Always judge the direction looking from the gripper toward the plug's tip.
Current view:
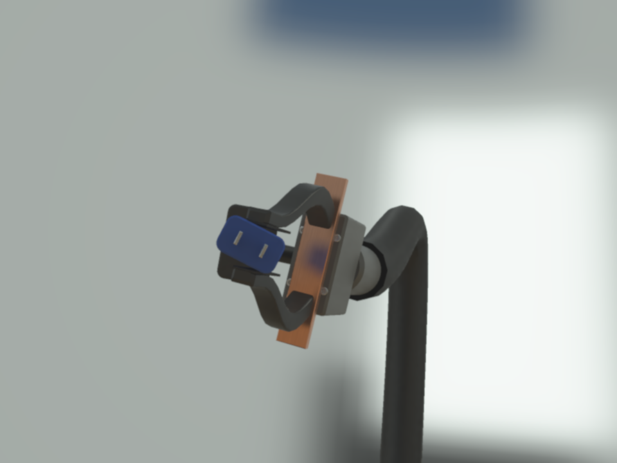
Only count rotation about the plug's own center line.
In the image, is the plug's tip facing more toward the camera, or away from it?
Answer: Toward

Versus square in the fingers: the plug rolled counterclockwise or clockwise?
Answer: Counterclockwise
